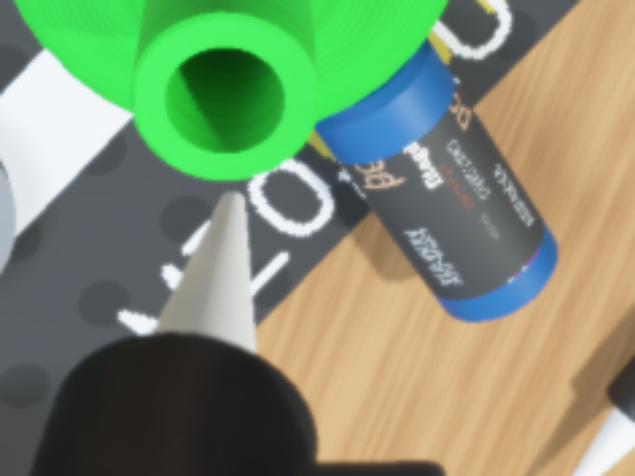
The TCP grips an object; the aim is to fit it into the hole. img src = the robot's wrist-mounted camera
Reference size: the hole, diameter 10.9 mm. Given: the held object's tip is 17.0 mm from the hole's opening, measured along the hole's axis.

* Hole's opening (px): (225, 101)
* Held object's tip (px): (232, 201)
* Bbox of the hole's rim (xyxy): [164, 46, 285, 153]
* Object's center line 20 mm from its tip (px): (200, 359)
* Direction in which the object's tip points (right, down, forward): [0.07, -0.51, 0.86]
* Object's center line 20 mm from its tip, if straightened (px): (229, 359)
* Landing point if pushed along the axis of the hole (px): (234, 101)
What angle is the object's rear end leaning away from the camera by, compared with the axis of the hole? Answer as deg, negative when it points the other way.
0
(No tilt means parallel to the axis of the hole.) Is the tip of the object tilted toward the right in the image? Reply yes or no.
yes
